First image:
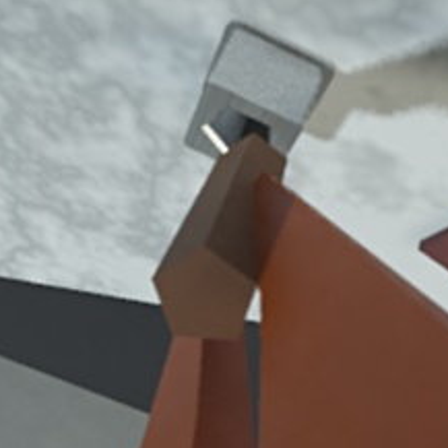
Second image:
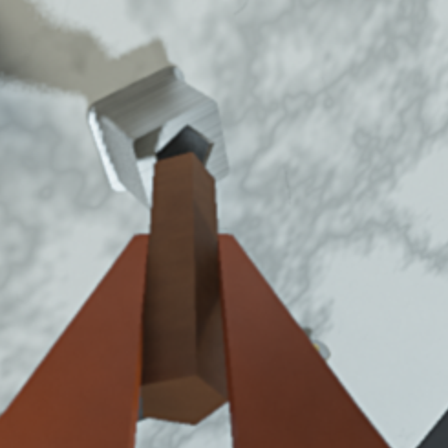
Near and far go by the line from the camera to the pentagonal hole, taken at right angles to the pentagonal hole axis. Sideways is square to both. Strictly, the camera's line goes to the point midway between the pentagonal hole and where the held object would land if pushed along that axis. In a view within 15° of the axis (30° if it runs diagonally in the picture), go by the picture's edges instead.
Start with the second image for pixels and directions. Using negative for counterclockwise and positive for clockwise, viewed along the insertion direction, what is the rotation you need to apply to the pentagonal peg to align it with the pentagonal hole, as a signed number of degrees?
-10.9°

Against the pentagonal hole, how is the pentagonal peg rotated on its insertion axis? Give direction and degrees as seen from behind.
Clockwise 10.9°

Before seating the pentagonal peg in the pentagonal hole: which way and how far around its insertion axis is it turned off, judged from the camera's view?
clockwise 10.9°

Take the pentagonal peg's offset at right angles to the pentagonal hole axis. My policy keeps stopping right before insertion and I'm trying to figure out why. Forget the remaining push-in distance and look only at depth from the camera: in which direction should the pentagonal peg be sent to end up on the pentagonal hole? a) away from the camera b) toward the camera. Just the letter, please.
a

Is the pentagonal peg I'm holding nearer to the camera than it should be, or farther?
It's nearer than it should be.

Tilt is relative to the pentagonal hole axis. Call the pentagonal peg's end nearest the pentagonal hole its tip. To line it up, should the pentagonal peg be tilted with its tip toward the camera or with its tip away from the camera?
Tilt it 17.2° with its tip toward the camera.

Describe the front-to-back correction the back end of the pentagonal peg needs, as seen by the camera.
Leaning away from the camera

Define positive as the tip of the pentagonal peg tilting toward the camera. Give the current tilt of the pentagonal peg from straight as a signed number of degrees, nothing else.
-17.2

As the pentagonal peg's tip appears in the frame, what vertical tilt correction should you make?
Tip tilted down

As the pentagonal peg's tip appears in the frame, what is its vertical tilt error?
Tip tilted up
